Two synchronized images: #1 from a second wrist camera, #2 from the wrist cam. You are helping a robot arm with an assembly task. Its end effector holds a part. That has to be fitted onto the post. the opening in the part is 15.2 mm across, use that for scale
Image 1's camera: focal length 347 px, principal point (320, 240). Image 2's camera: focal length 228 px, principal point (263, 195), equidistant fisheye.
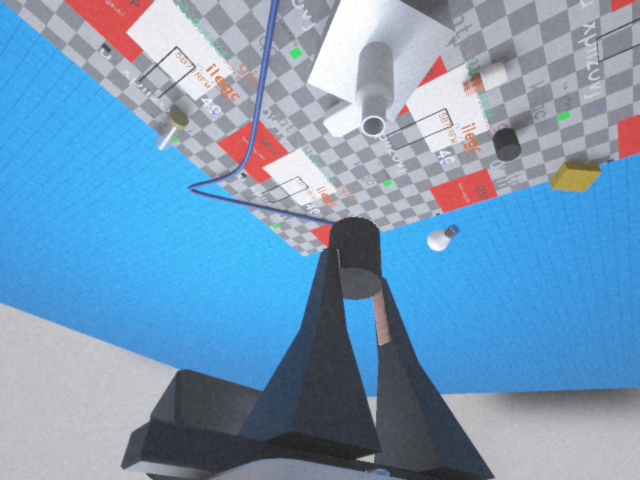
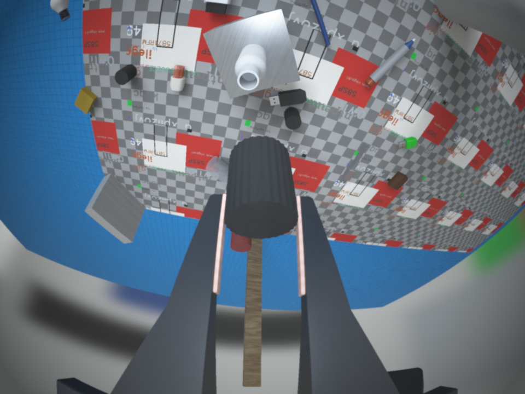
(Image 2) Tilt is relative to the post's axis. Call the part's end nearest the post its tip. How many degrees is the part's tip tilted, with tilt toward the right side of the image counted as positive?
-3°
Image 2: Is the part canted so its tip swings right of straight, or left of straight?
Left
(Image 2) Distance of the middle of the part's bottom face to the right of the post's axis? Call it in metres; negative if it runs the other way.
0.0087
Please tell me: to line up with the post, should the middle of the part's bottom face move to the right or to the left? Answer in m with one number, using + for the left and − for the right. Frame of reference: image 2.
0.0087
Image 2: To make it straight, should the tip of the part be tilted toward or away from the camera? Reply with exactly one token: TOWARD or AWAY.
AWAY
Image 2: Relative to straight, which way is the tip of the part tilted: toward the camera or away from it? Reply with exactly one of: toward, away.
toward
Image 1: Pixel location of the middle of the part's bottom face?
(354, 234)
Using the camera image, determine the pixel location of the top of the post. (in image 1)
(373, 126)
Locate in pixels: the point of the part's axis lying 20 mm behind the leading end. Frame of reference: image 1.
(353, 273)
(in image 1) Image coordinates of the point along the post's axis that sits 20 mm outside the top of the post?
(372, 149)
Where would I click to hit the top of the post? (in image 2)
(248, 80)
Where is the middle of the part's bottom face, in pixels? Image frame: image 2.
(259, 159)
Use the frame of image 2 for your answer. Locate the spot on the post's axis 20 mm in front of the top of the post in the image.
(246, 91)
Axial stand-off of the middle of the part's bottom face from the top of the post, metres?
0.0816 m
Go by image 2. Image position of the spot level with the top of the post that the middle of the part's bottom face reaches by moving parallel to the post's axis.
(261, 80)
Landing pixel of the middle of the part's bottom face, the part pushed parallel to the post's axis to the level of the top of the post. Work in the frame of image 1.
(362, 116)
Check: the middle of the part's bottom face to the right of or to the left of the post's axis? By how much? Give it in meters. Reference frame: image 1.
left, 0.0062 m
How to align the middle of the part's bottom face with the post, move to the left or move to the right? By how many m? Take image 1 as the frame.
right, 0.0062 m
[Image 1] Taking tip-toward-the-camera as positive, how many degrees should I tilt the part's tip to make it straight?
5 degrees
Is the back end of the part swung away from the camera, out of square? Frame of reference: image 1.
No
